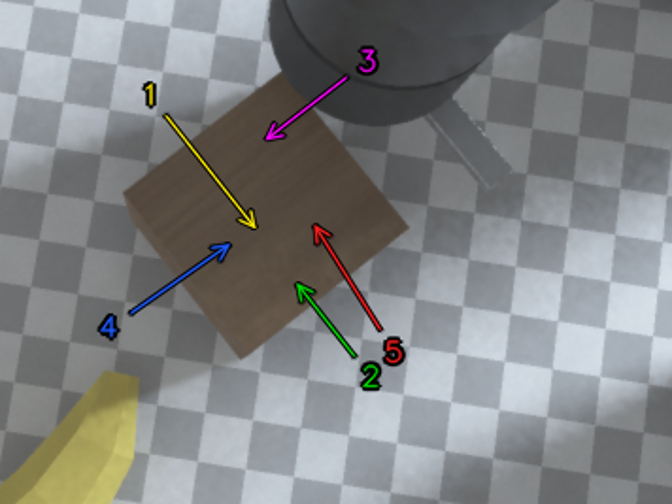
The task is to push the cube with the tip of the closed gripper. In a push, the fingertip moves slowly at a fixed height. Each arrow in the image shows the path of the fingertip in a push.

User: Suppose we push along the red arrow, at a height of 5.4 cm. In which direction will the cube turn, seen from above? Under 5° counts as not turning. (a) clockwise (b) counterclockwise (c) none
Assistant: b
